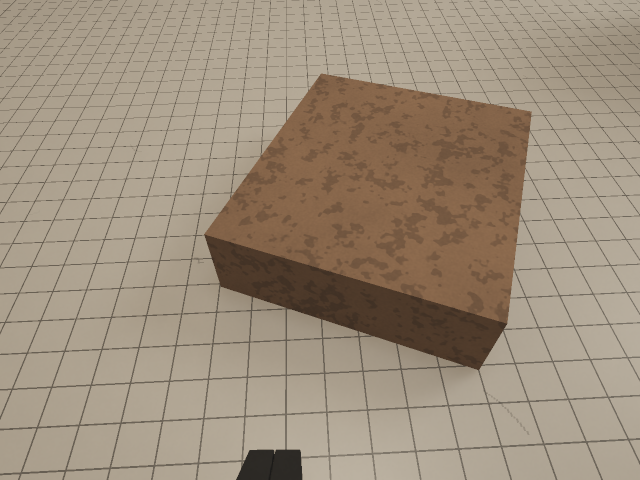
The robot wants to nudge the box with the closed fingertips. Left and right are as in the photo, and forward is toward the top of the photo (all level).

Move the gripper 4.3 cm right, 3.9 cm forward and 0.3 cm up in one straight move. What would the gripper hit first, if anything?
The box
